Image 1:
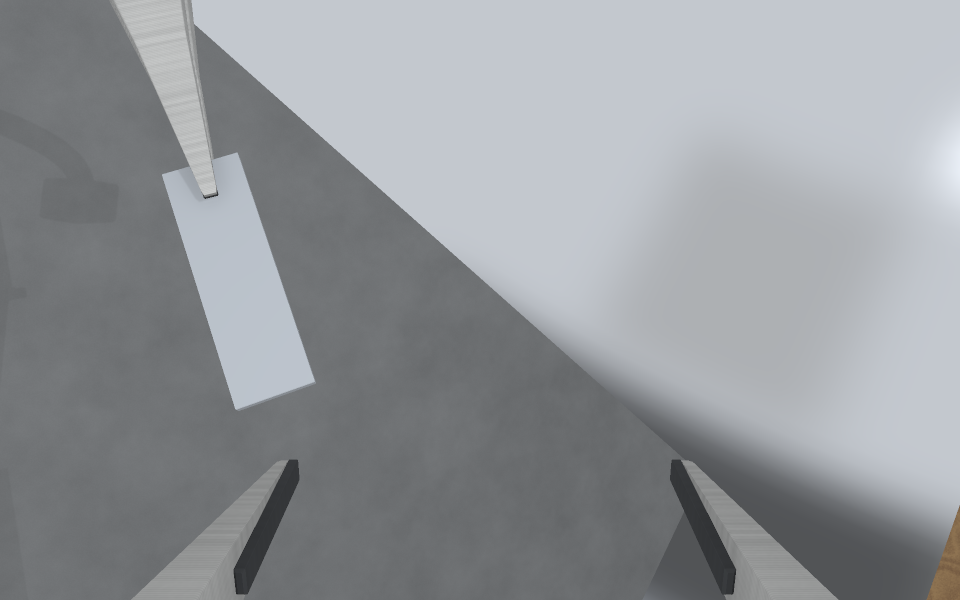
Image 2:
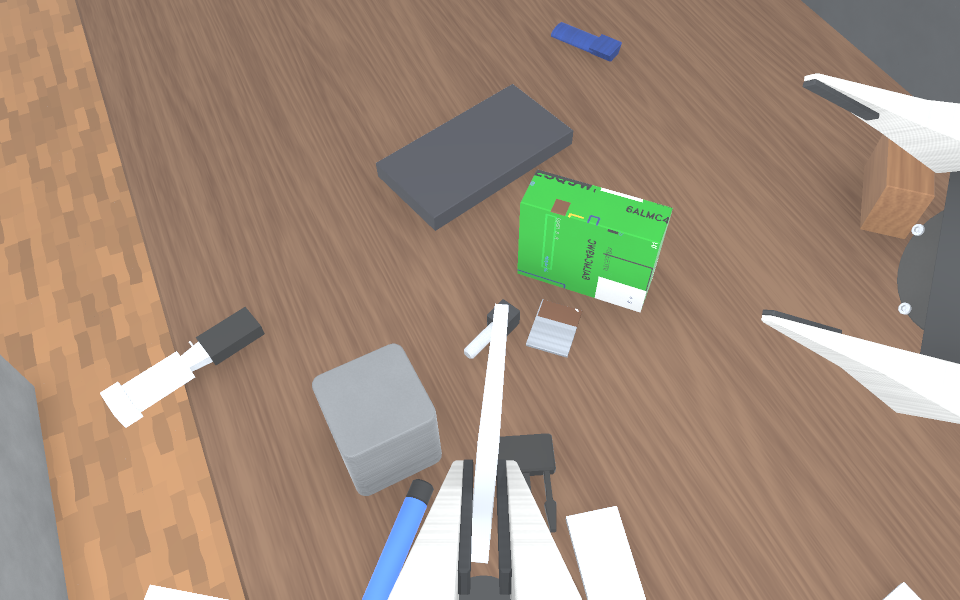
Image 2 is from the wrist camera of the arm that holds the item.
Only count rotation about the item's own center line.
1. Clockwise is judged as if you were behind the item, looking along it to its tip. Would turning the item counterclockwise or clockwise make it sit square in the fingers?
counterclockwise

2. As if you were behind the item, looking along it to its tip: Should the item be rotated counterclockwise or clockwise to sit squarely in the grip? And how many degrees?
4 degrees counterclockwise

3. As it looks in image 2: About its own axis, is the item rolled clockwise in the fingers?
yes
